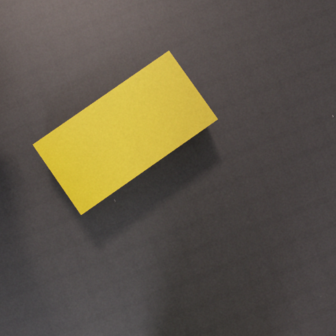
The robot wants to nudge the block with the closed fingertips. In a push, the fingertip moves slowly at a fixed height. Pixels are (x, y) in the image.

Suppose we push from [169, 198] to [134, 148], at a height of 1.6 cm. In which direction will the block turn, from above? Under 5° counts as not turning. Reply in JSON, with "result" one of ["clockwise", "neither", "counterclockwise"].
{"result": "neither"}
